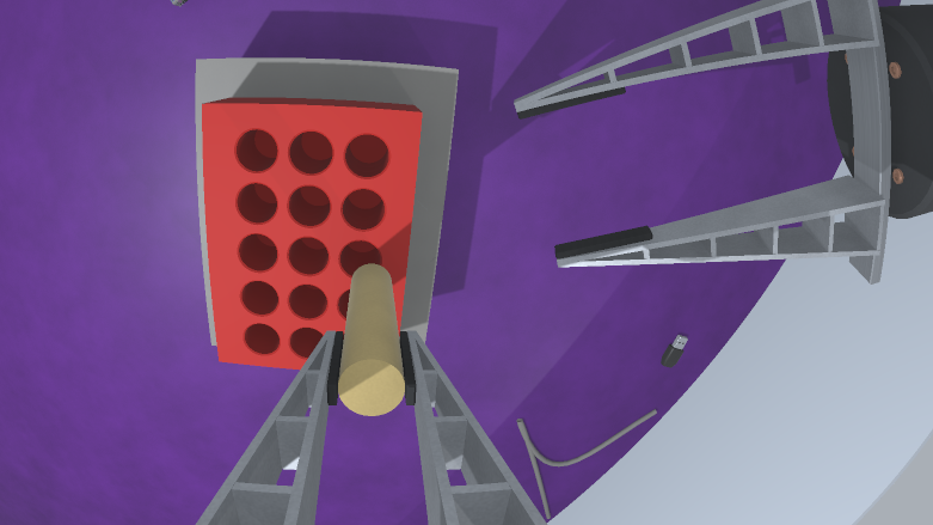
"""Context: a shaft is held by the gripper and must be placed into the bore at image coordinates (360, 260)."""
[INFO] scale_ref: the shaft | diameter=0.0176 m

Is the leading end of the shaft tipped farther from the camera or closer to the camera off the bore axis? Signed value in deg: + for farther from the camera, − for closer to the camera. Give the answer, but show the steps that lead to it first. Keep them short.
If it were straight, the shaft would be seen about 26° from end-on
It's seen about 19° from end-on
Its rear end leans 26 - 19 = 7° closer to the camera, so its leading end points farther from the camera
Answer: 7
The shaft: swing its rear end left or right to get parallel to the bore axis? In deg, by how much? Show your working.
Leading end at x=371, y=283
50 mm back along its center line: x=371, y=331
If it were straight, that would be at x=369, y=348
The difference has a component of 1.1 px right
At about 2.99 px/mm, that's 1.1 / 2.99 = 0.4 mm
Its rear end leans asin(0.4 / 50) = 0° that way
Answer: 0°
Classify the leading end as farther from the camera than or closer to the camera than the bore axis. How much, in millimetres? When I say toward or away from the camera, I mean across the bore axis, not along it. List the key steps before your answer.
Leading end at x=371, y=283, bore at x=360, y=260
Gap along the axis ≈ 6.9 mm
Pushed straight in, it lands at x=371, y=276
Its miss has a component of 15.3 px farther from the camera
Scale that way ≈ 2.06 px/mm
Offset = 15.3 / 2.06 = 7.4 mm
Answer: 7.4 mm farther
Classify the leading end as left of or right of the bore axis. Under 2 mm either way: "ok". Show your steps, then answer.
Leading end at x=371, y=283, bore at x=360, y=260
Gap along the axis ≈ 6.9 mm
Pushed straight in, it lands at x=371, y=276
Its miss has a component of 12.4 px right
Scale that way ≈ 2.25 px/mm
Offset = 12.4 / 2.25 = 5.5 mm
Answer: Right
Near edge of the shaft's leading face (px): x=372, y=263
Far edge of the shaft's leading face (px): x=370, y=301
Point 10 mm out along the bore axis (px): x=359, y=269
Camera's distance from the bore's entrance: 20.3 cm
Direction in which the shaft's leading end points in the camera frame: [0.00, -0.28, 0.96]
